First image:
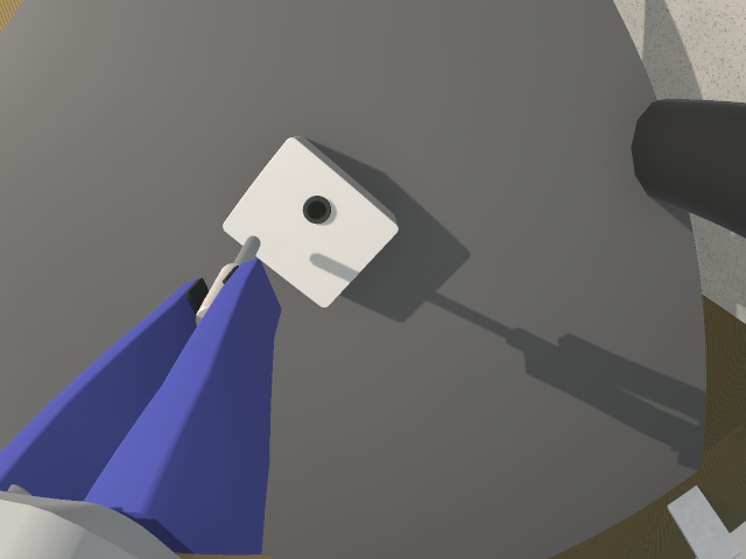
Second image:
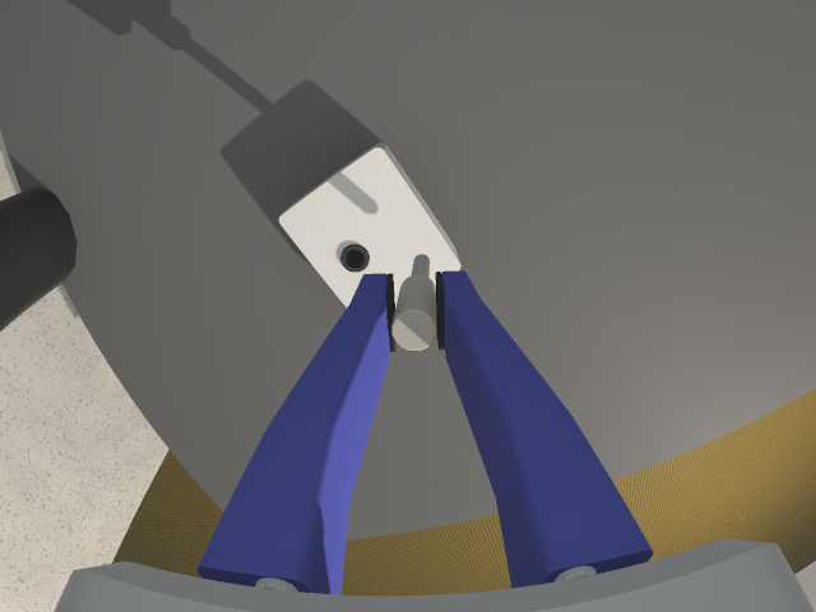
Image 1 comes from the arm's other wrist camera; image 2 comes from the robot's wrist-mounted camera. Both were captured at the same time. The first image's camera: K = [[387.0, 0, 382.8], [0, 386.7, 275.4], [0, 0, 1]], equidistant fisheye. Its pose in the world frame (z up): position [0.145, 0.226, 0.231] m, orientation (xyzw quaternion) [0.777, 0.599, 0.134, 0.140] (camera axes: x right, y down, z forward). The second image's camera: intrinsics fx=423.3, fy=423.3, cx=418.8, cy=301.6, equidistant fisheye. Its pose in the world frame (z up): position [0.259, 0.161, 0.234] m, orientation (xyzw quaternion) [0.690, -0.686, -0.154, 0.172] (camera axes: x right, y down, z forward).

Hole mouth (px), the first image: (316, 210)
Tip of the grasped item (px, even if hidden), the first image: (253, 242)
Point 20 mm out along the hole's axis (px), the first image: (311, 219)
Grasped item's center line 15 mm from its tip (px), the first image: (248, 253)
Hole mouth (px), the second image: (354, 259)
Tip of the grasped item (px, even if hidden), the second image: (421, 261)
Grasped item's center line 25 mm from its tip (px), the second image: (420, 277)
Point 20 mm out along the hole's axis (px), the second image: (350, 274)
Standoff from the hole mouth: 14 mm
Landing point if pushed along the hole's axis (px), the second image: (421, 251)
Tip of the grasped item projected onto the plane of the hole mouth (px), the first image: (260, 234)

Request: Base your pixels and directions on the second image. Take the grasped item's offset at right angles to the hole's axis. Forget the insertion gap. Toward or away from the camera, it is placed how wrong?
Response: Too much toward the camera

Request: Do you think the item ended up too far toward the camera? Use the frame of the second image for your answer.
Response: Yes

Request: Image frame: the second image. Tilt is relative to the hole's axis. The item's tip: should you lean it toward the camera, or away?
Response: toward

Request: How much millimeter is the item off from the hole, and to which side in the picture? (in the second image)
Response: 34 mm to the right

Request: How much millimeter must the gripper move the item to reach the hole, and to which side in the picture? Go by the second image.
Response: 34 mm to the left
